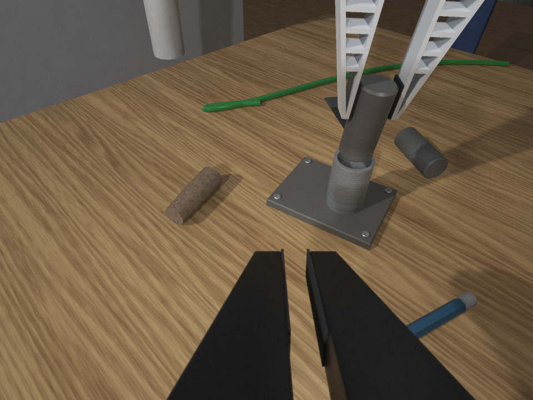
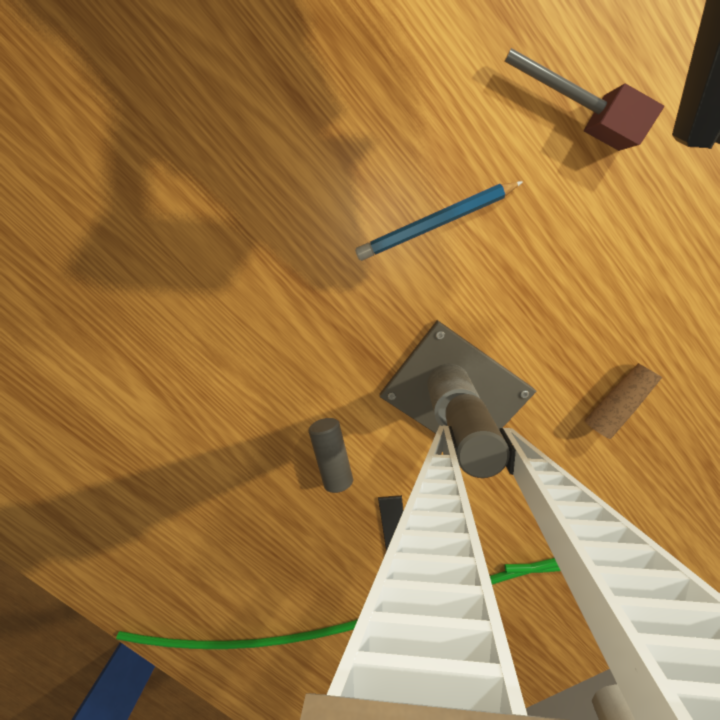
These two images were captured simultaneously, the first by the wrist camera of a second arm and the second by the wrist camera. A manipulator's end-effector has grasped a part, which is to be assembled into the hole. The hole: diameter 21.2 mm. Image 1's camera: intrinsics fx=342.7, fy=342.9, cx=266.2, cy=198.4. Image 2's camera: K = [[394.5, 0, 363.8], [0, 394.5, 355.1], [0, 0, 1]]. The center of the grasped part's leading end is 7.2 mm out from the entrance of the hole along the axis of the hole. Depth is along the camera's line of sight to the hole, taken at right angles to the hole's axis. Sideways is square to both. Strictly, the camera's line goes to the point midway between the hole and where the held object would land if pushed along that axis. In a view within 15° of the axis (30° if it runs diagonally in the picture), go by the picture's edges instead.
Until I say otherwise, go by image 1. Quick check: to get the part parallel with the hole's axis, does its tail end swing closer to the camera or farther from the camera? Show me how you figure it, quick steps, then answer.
If it were straight, the part would be seen about 56° from end-on
It's seen about 52° from end-on
Its tail end leans 56 - 52 = 4° closer to the camera, so its leading end points farther from the camera
So: farther

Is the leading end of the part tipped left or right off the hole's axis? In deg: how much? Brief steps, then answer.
Leading end at (355, 152)
30 mm back along its center line: (369, 109)
If it were straight, that would be at (366, 106)
The difference has a component of 4.3 px right
At about 1.92 px/mm, that's 4.3 / 1.92 = 2.2 mm
Its tail end leans asin(2.2 / 30) = 4° that way, so its leading end points left
So: left, 4 degrees

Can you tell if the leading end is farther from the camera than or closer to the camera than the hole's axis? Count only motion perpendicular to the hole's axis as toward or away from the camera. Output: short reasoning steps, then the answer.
Image 1: leading end at (355, 152), hole at (354, 158)
Image 2: leading end at (465, 412), hole at (458, 411)
Let g be the gap along the axis, d the offset away from image 1's camera, and s the offset to the right in image 1
s ≈ -0.5 mm
In image 1 it looks 3.8 mm out along the axis: 0.81 g + 0.58 d = 3.8
In image 2 it looks 2.9 mm across the axis (right is positive): -0.7 d - 0.72 s = 2.9
Solving: g = 7.3 mm, d = -3.6 mm
So: closer
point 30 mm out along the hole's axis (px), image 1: (364, 115)
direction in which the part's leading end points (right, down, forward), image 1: [-0.07, 0.65, 0.75]
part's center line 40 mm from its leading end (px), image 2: (480, 450)
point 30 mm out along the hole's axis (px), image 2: (470, 442)
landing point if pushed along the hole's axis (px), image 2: (462, 405)
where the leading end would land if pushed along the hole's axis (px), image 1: (352, 161)

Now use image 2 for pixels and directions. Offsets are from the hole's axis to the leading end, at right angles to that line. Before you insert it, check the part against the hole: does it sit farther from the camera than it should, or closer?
Closer

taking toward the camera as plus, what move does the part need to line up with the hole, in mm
-2.2 mm

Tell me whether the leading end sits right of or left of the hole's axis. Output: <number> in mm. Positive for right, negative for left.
2.9
